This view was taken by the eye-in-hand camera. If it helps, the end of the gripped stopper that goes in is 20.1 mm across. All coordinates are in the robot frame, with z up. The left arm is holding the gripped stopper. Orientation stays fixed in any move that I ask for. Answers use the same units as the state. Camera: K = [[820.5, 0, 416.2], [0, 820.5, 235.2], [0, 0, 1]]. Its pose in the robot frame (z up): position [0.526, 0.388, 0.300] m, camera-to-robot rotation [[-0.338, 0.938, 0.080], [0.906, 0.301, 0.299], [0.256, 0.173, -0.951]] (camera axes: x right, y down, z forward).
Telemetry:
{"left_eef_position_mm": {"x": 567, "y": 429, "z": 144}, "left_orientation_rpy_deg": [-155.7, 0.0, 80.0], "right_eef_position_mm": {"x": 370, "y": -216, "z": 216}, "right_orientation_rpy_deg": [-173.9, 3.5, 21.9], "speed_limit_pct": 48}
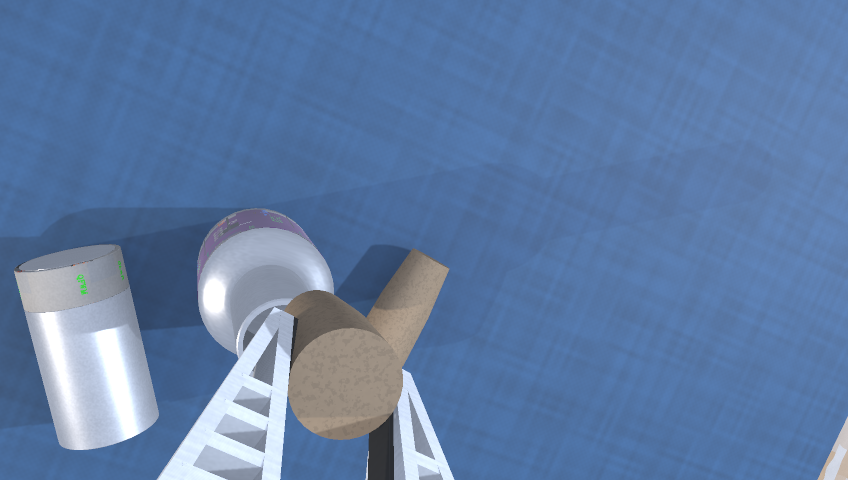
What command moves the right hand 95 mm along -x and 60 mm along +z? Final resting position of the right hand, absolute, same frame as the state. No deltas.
{"x": 275, "y": -216, "z": 276}
